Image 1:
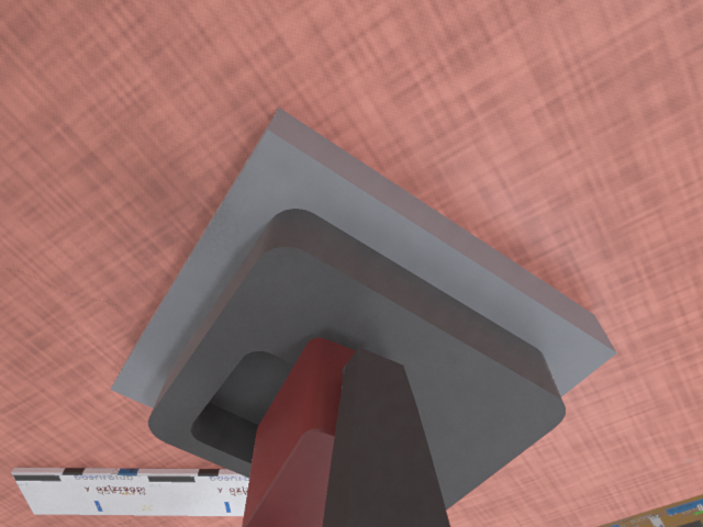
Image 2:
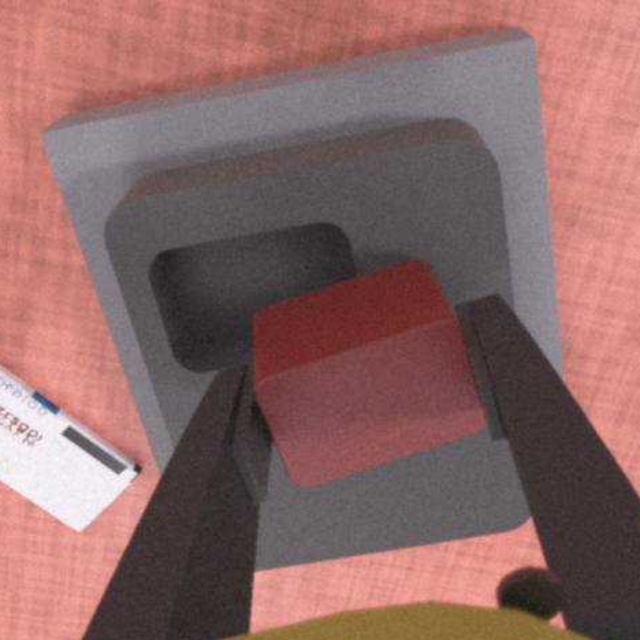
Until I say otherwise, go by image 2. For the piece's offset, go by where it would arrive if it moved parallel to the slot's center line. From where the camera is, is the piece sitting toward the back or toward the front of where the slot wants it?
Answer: back
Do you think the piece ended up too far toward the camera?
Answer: No
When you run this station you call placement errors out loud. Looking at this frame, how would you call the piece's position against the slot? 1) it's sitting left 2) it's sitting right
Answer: 2
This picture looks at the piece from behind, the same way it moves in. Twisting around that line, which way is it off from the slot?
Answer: Counterclockwise.
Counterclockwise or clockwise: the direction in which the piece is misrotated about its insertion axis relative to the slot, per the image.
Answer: counterclockwise
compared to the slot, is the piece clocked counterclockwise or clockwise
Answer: counterclockwise
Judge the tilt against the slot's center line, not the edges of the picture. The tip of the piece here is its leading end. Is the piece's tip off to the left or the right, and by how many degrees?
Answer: The left, 6°
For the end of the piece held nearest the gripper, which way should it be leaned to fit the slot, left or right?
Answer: left
